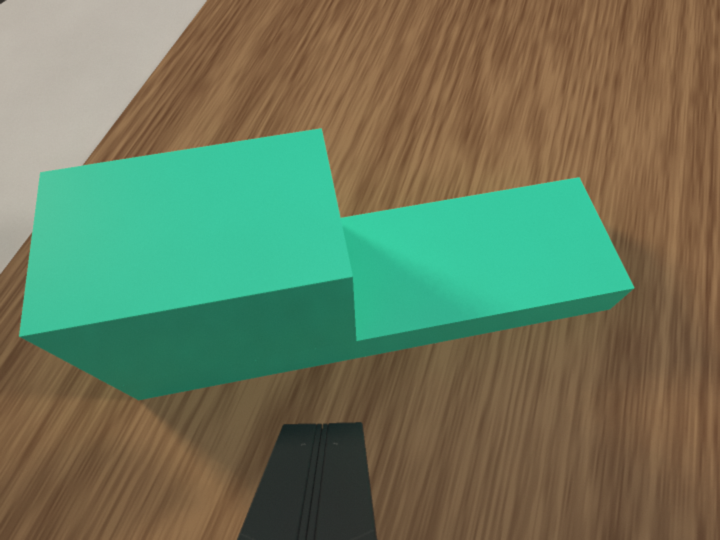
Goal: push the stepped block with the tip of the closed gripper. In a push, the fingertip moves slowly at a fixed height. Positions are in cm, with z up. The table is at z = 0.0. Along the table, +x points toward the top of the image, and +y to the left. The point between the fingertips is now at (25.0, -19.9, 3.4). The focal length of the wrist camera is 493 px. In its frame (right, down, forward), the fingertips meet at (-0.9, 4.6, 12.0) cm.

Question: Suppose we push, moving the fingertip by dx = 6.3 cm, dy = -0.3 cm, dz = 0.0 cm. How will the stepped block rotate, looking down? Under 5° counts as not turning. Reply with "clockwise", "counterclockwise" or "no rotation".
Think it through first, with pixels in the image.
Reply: The push goes from (324, 460) to (342, 238).
In the image, it goes mostly up.
The center of mass is at (295, 274). Projected to the push's height, it's at (291, 261).
The push's line passes right of the center of mass.
Pushing up, right of the center of mass, turns it counterclockwise.
Answer: counterclockwise

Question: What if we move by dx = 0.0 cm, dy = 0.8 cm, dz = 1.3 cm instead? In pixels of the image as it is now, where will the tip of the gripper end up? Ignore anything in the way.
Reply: (282, 455)

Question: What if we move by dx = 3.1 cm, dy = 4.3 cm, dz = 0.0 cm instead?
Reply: (172, 341)
